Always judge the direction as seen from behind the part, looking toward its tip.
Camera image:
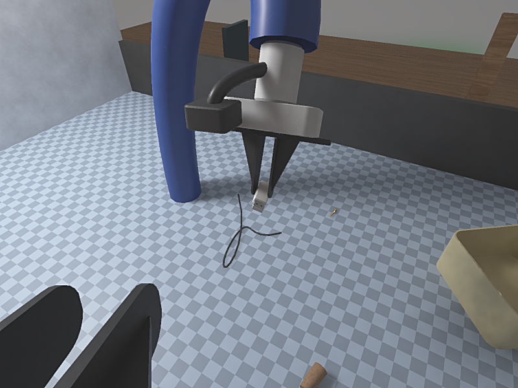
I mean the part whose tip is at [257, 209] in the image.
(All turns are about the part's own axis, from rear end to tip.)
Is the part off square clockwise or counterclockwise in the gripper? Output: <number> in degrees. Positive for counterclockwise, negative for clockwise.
22
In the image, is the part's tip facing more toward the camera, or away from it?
toward
